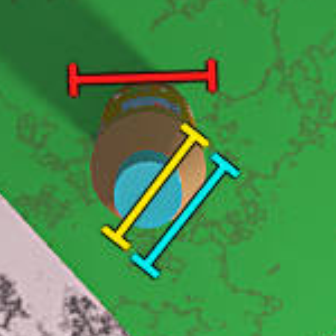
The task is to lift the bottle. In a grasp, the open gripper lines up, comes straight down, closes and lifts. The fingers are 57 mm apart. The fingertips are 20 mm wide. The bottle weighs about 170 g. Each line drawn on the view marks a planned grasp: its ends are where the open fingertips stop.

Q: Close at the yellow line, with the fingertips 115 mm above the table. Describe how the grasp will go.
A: It's held firmly, and lifts cleanly.
